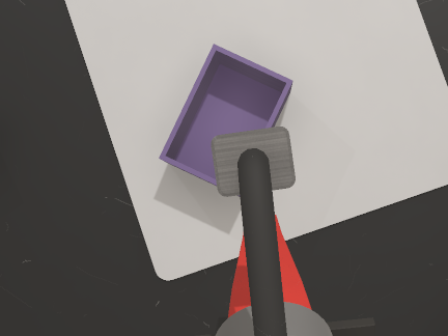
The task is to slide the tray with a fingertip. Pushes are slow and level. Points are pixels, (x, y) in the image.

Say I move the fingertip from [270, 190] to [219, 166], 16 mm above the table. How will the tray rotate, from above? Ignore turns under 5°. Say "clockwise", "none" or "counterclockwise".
clockwise
